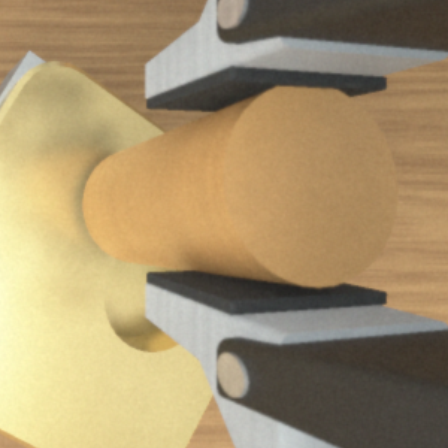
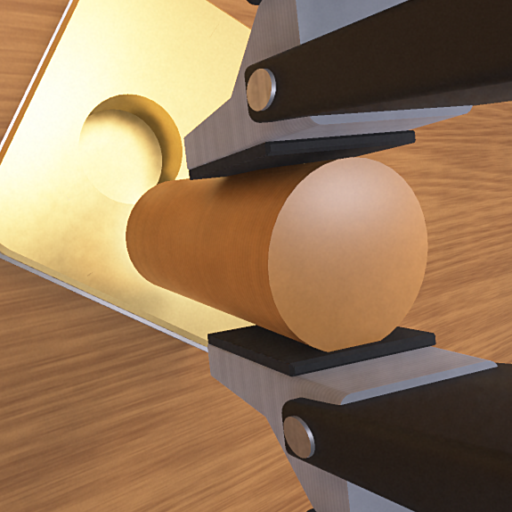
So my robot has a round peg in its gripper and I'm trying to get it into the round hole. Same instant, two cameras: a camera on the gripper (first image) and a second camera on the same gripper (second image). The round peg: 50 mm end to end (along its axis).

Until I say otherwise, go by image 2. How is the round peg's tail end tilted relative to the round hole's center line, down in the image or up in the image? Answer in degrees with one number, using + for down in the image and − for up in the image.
5.2

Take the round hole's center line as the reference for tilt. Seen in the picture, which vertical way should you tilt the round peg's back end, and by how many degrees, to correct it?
Up, 5.2°

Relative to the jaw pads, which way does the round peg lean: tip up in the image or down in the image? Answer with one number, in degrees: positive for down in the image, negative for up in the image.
-5.1

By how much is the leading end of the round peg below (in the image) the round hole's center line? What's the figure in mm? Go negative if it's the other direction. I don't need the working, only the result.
22.7

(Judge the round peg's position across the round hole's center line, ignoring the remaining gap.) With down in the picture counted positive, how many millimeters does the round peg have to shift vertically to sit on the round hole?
-22.7 mm

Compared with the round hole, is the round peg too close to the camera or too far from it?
Too far

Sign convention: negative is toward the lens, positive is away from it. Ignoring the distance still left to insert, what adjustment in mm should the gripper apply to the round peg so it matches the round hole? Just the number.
-2.9

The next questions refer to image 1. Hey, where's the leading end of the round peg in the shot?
(136, 205)

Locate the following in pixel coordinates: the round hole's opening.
(156, 296)

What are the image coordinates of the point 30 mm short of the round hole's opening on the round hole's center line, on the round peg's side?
(241, 333)

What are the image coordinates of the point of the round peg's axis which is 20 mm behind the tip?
(184, 199)

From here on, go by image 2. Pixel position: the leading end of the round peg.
(176, 235)

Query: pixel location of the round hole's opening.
(132, 149)

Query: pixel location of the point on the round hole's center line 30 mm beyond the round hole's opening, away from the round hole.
(191, 112)

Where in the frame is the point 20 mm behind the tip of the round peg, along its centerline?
(224, 241)

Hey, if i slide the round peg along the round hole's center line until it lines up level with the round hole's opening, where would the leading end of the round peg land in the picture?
(169, 235)

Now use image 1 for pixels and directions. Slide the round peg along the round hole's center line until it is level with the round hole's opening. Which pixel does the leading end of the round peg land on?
(129, 205)
